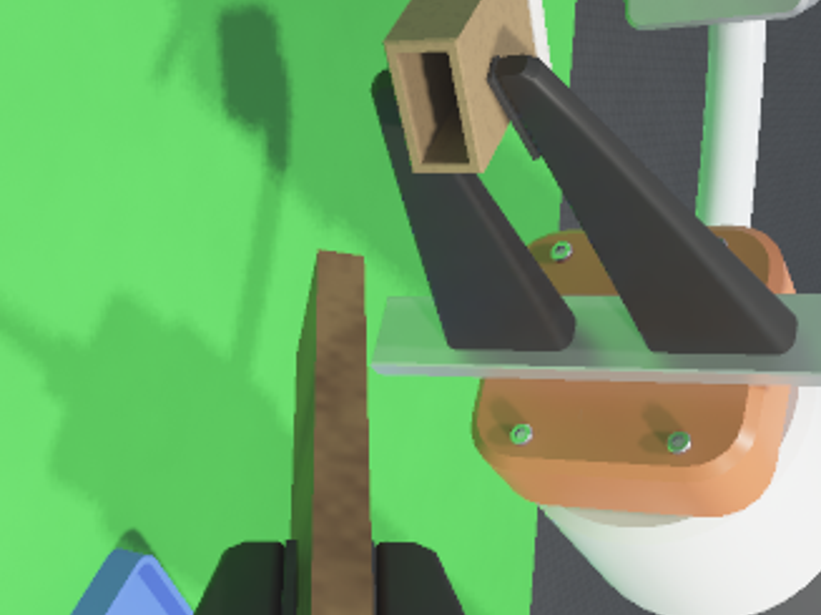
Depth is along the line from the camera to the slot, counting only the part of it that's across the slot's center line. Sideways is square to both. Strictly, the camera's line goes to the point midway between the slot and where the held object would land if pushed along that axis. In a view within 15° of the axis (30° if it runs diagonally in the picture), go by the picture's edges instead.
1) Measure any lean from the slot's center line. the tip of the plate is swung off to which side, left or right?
left
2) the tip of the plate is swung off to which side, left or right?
left
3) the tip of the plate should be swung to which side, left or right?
right
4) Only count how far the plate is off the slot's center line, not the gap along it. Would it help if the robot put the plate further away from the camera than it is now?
Yes
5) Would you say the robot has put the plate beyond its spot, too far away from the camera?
No
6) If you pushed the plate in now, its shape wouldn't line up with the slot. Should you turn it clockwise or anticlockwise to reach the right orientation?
Turn it anticlockwise.
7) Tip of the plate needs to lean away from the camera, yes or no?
No
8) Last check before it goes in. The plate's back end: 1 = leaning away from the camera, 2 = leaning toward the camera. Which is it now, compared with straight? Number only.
2
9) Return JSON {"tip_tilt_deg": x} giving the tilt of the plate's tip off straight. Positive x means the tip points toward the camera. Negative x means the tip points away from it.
{"tip_tilt_deg": -14}
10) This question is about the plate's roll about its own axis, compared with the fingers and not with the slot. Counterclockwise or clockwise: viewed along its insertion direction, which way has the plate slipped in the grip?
It has slipped clockwise in the grip.
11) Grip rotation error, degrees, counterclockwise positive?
-10°
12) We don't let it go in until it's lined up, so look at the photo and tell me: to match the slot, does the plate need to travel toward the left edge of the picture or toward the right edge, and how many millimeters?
Toward the left edge, 1.3 mm
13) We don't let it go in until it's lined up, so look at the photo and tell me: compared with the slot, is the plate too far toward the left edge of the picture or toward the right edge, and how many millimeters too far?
Toward the right edge, 1.3 mm
